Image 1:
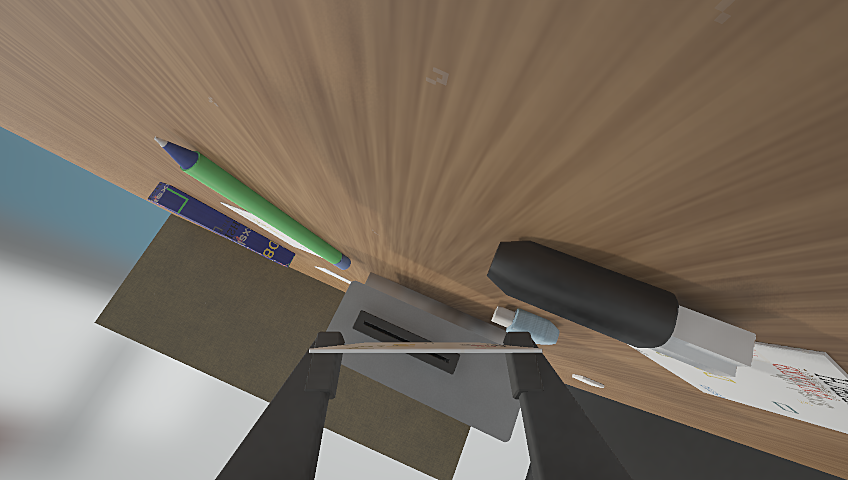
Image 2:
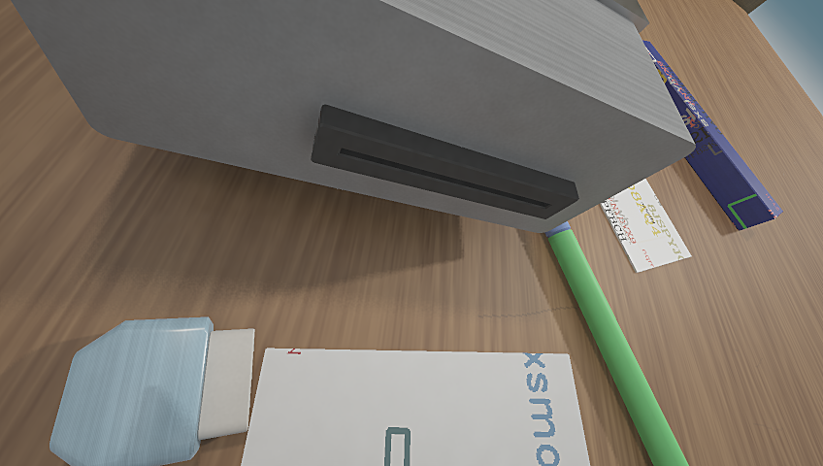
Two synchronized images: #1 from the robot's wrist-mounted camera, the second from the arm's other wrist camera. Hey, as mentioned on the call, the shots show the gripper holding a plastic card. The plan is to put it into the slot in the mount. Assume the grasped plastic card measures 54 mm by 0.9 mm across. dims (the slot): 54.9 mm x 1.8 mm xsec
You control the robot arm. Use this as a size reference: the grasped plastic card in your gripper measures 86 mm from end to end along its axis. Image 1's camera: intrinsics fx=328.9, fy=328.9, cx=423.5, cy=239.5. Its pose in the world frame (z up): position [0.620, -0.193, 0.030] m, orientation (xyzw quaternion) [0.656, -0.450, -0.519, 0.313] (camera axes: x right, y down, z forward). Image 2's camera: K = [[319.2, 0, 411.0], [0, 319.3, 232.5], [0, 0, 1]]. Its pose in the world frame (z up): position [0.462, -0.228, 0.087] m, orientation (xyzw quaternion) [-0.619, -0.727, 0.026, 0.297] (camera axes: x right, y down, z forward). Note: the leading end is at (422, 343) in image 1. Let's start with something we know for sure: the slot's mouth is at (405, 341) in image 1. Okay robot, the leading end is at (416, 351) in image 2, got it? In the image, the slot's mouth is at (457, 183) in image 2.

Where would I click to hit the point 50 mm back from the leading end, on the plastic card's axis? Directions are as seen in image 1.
(423, 346)
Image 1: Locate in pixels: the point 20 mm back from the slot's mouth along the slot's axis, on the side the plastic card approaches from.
(403, 341)
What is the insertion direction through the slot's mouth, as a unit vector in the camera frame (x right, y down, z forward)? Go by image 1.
[0.00, 0.29, 0.96]
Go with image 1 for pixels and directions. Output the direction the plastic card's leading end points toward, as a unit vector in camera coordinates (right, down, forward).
[-0.02, 0.28, 0.96]
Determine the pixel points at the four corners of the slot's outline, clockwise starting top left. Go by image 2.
(344, 149), (548, 204), (543, 207), (342, 155)
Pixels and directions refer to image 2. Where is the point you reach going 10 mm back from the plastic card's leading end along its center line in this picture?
(416, 415)
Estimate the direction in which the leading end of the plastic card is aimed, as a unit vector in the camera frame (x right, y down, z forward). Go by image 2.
[0.02, -0.89, 0.45]
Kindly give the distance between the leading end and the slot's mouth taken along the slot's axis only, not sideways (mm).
36.9 mm
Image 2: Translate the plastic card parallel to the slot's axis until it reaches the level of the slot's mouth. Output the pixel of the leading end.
(414, 181)
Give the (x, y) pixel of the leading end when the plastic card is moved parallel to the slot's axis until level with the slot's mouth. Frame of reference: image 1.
(422, 342)
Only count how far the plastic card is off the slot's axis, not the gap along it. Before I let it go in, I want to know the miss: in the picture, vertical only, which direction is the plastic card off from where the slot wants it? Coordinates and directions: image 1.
Down
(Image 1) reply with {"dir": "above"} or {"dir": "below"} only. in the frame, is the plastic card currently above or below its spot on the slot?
{"dir": "below"}
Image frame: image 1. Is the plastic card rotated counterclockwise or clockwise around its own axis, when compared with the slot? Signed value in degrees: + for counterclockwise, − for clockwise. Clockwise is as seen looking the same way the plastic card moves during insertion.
23
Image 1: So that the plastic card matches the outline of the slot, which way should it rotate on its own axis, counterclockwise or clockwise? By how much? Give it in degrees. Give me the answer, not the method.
clockwise, 23 degrees
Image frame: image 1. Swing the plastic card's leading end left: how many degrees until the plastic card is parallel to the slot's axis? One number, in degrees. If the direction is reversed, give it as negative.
-1
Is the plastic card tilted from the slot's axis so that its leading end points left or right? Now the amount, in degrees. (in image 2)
right, 1 degree
